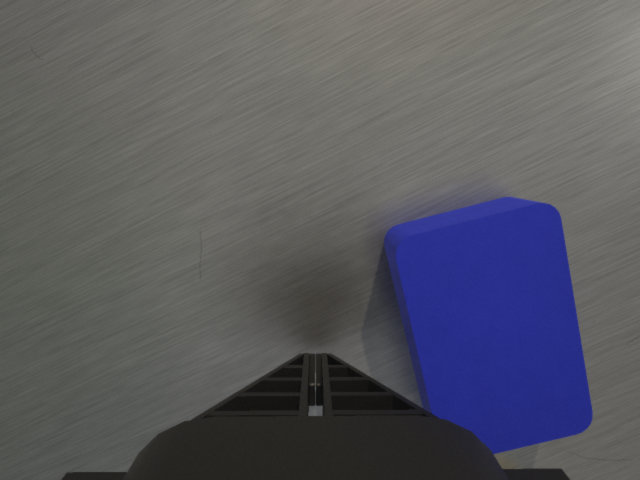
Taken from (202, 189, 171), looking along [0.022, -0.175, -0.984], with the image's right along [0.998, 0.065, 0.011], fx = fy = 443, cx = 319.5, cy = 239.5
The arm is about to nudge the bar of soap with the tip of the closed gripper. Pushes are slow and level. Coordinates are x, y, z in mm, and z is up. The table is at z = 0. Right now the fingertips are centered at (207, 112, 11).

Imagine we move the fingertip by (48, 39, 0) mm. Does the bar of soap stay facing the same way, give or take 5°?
No
